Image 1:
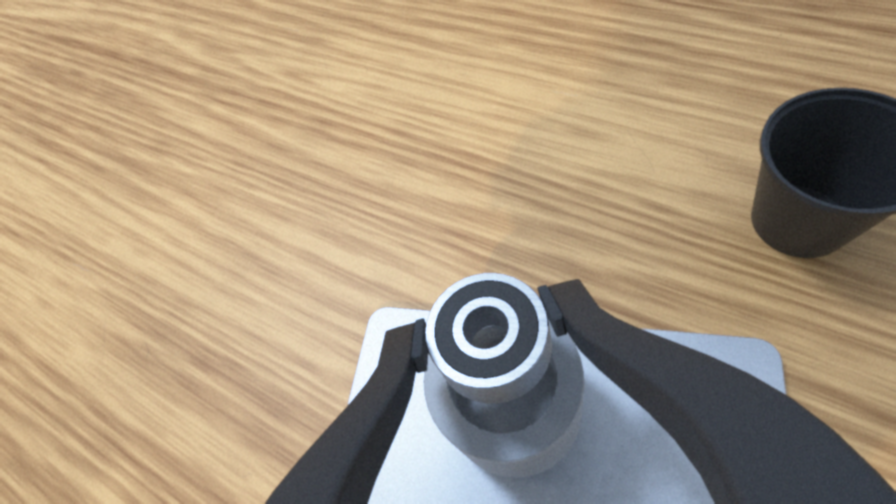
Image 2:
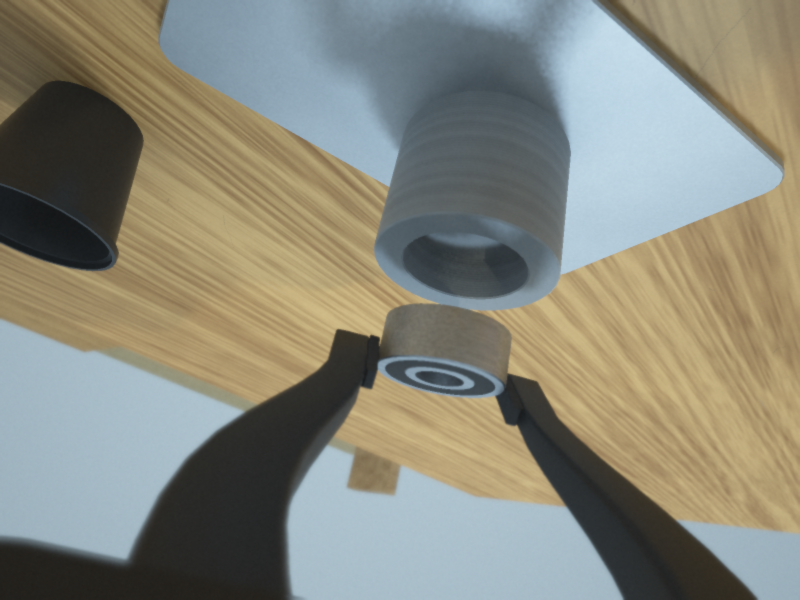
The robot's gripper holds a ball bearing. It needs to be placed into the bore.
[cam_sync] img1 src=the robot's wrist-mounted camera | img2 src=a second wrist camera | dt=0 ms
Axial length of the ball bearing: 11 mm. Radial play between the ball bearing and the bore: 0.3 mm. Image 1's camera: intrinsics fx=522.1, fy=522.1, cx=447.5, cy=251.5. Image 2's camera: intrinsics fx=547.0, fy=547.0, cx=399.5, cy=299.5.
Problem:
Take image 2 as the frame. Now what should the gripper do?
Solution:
Swing the ball bearing's tail end 3 degrees toward the camera, pivoting on its leading end. Move the ball bearing 1.2 mm right and 3.2 mm toward the camera. Then push it straight in.
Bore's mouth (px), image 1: (501, 376)
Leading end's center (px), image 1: (493, 345)
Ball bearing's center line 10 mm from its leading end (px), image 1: (486, 329)
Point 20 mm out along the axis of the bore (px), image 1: (491, 351)
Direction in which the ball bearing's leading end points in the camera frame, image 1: [0.22, 0.52, 0.83]
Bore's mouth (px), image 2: (464, 268)
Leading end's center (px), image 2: (447, 329)
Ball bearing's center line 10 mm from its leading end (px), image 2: (440, 373)
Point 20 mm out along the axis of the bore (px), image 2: (449, 351)
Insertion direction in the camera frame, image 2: [0.20, -0.88, 0.43]
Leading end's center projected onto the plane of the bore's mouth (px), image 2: (457, 274)
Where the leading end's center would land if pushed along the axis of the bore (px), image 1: (499, 363)
